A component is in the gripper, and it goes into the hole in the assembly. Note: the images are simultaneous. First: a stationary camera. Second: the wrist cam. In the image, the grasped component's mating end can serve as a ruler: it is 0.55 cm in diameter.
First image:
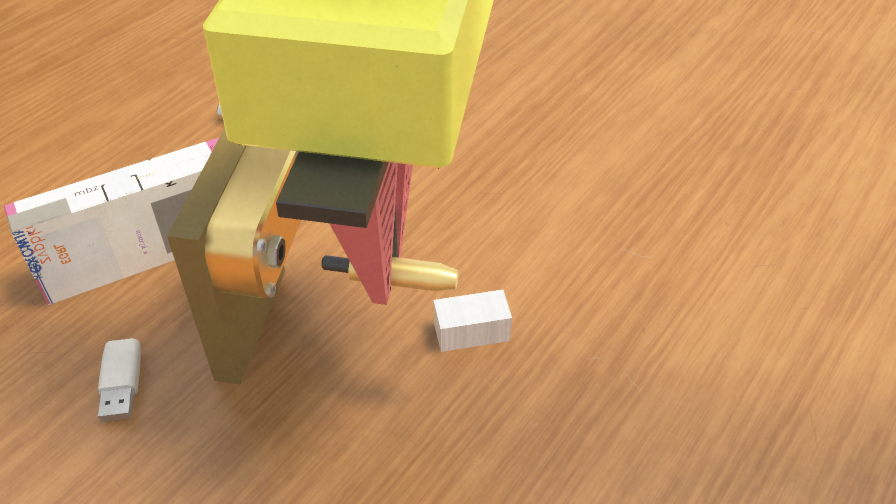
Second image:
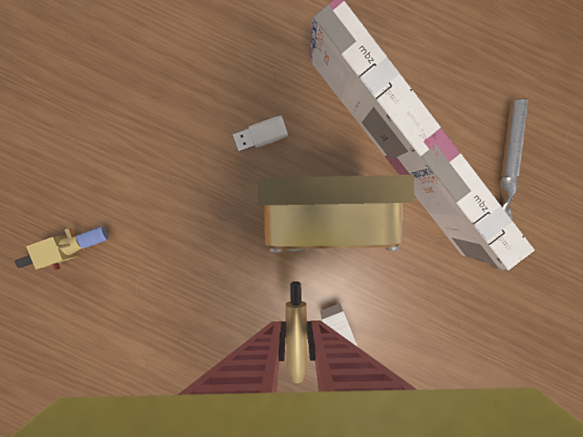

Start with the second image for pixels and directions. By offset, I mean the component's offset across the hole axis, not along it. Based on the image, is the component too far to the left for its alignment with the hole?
Yes

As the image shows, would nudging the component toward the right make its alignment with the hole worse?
No

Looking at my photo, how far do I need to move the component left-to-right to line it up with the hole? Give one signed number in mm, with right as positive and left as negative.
+1.4 mm
